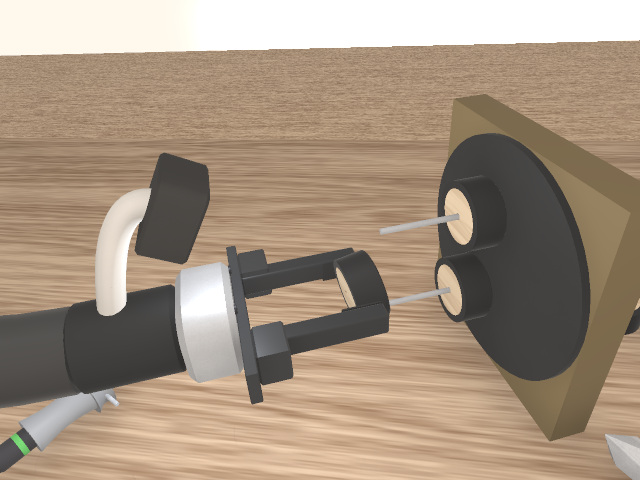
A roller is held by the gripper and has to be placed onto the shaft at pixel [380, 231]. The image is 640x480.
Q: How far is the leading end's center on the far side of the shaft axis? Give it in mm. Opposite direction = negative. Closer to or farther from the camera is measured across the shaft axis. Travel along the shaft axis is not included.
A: 20

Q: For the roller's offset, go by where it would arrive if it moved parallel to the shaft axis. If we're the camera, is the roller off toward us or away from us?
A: away from us

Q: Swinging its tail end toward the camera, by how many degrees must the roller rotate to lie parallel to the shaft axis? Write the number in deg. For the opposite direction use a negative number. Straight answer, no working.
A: 3

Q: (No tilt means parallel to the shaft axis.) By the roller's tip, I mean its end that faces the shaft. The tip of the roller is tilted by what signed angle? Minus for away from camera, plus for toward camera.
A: +3°

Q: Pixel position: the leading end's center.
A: [375, 282]

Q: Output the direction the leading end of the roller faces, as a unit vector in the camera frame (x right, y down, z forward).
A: [0.93, -0.35, 0.14]

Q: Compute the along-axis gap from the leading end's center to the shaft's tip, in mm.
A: 4 mm

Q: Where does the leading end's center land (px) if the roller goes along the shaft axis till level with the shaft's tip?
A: [381, 281]

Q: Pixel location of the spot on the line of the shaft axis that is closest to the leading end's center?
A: [374, 232]

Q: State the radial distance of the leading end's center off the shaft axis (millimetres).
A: 34 mm
